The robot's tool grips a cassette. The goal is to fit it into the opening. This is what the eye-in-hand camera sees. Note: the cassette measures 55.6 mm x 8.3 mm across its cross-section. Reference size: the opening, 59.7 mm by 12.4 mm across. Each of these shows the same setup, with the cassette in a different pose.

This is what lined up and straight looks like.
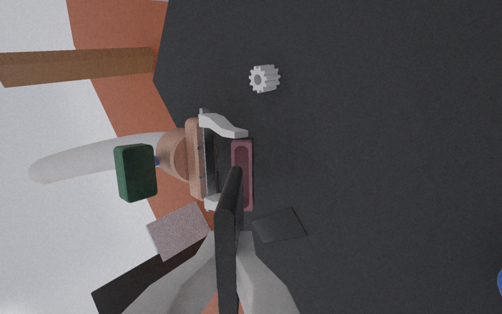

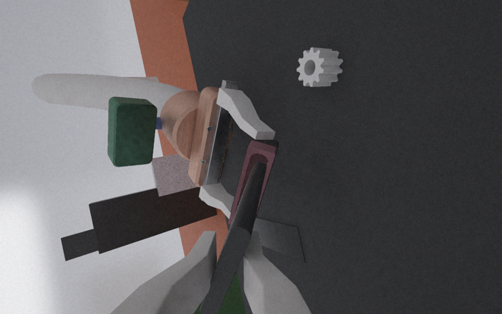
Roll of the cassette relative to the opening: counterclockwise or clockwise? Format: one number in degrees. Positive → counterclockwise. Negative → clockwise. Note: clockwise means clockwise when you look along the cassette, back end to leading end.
-5
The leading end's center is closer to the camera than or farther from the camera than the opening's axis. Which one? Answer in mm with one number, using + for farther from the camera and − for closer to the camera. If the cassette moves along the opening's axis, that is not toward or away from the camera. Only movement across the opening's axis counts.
-1.9

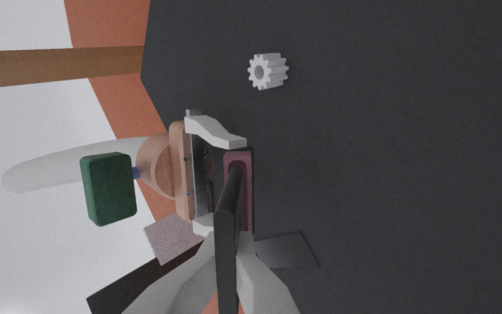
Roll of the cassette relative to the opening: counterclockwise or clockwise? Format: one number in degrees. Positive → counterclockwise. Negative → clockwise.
0
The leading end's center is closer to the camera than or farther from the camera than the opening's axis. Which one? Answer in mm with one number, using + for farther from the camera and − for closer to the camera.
0.5
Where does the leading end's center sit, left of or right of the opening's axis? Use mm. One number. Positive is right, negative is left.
0.0

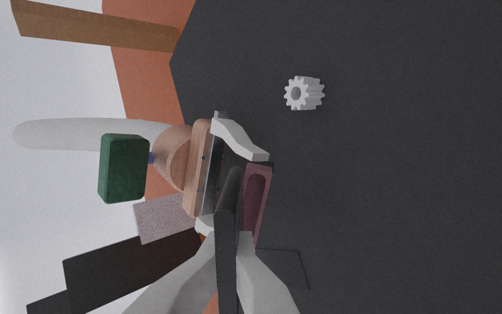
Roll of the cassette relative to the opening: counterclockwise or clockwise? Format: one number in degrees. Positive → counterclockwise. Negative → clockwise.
12
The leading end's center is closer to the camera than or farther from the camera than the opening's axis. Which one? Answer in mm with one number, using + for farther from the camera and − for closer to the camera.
-7.1
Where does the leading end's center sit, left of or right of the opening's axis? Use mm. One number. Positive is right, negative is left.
-9.6

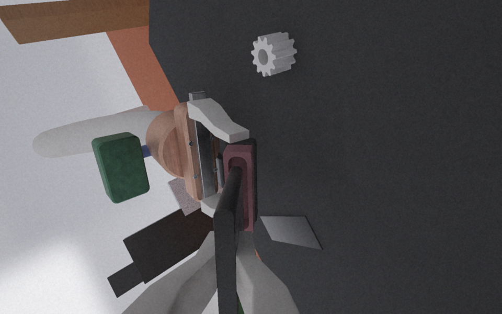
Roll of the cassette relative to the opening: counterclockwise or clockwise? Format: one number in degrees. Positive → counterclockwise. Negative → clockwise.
0
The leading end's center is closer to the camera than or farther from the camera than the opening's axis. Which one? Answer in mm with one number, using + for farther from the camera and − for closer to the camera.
2.7
